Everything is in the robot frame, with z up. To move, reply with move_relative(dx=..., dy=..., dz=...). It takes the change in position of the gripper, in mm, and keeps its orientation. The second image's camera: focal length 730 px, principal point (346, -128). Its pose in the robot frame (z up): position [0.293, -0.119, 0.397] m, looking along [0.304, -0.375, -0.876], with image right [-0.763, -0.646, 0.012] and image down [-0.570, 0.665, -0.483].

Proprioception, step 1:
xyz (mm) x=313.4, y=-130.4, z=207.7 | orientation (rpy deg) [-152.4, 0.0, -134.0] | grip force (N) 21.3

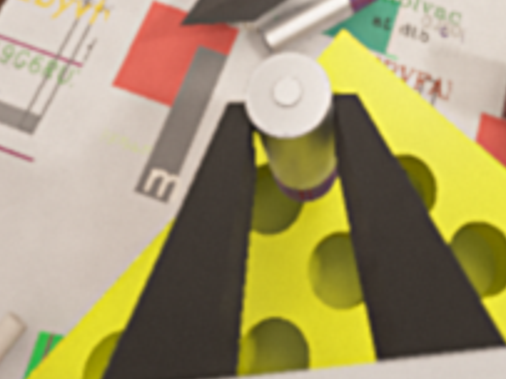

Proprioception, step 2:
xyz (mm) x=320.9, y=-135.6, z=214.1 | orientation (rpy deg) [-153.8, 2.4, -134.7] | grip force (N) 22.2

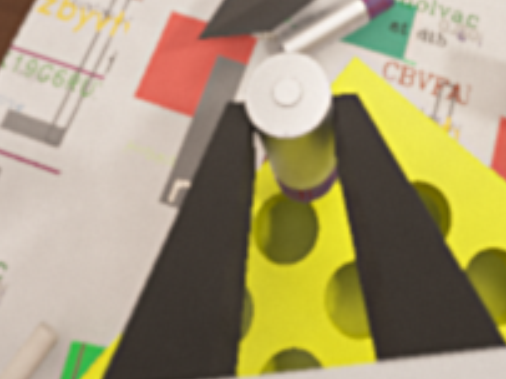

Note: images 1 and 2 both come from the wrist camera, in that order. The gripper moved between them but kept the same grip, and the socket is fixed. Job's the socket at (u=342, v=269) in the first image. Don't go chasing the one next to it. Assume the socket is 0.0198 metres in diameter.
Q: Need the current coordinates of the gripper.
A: x=320.9, y=-135.6, z=214.1
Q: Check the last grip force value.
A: 22.2 N
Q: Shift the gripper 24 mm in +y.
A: move_relative(dx=0.0, dy=24.0, dz=0.0)
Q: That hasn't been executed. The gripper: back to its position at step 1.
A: move_relative(dx=-7.5, dy=5.2, dz=-6.4)
